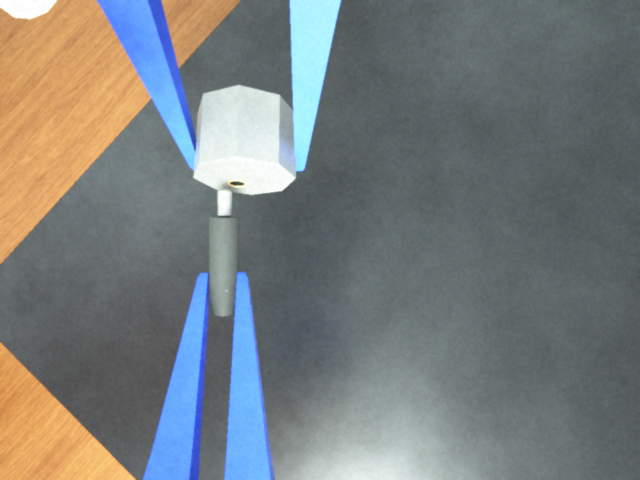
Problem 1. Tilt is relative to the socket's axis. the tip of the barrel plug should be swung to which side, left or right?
right
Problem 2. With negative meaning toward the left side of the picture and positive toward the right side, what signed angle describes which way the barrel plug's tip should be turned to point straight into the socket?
+2°
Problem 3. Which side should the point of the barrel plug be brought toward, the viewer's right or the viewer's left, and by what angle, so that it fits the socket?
The viewer's right, 2°
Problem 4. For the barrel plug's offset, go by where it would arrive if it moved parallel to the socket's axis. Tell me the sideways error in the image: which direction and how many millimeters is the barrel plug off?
Left, 4.7 mm
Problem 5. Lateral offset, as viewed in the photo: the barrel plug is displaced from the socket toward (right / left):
Left
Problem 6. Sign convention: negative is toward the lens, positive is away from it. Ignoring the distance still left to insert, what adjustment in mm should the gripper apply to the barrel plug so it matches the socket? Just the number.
2.2
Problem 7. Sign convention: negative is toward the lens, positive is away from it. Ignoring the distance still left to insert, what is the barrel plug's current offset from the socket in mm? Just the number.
-2.2
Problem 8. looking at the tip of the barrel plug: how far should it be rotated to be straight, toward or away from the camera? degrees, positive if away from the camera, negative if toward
+17°
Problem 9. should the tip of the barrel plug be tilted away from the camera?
yes
